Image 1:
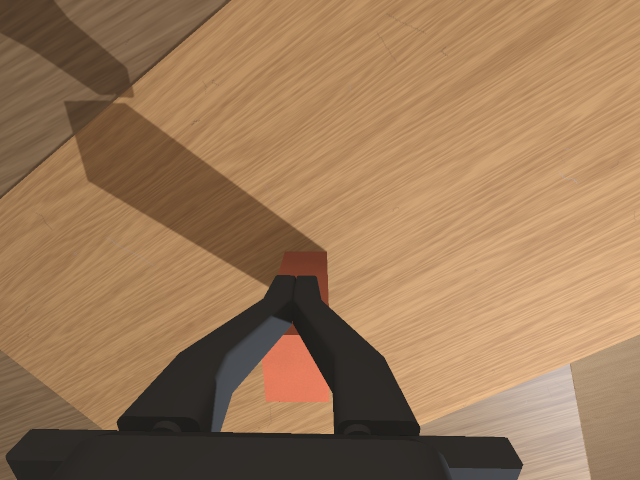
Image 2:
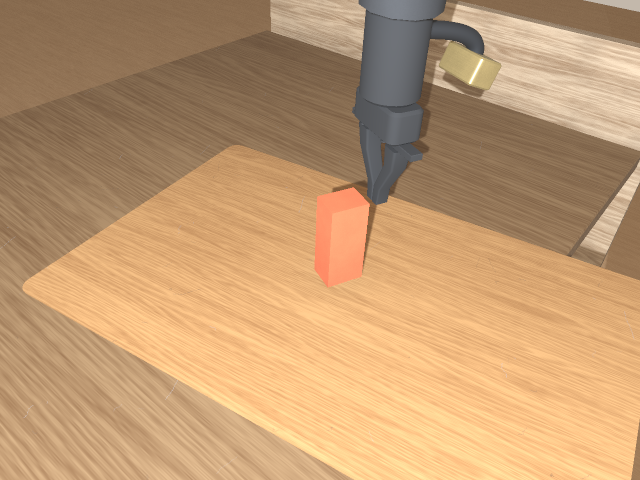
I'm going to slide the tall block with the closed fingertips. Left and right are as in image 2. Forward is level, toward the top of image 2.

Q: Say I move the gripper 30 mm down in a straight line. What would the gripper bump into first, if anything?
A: Nothing
